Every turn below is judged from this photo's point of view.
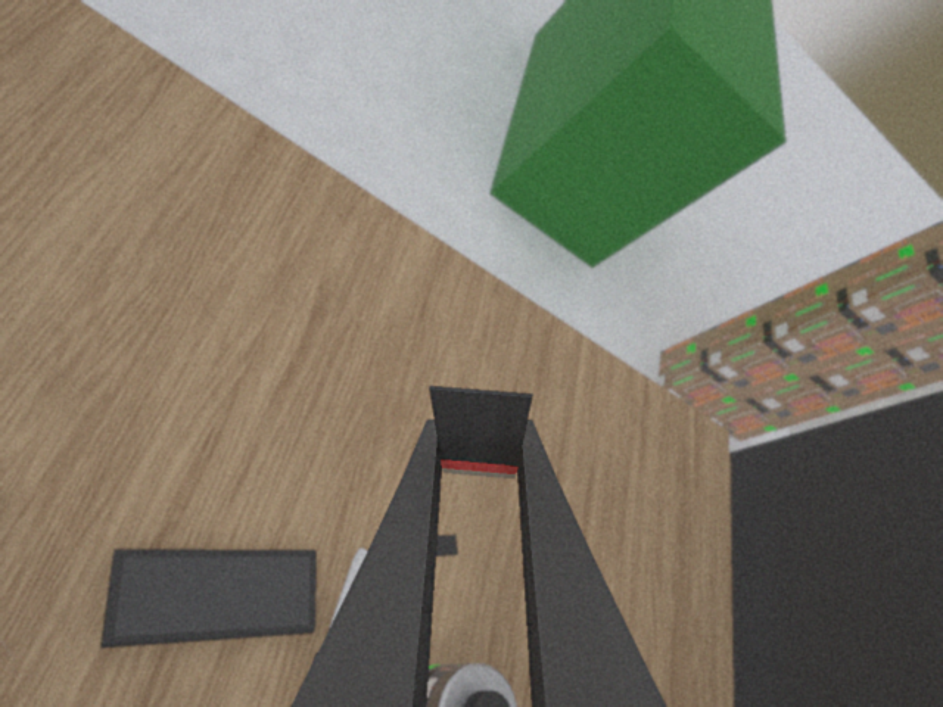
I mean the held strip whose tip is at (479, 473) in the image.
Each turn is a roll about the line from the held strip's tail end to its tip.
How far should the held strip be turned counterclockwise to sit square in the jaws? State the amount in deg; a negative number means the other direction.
5
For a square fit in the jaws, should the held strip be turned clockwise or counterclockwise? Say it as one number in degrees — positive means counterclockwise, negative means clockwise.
5
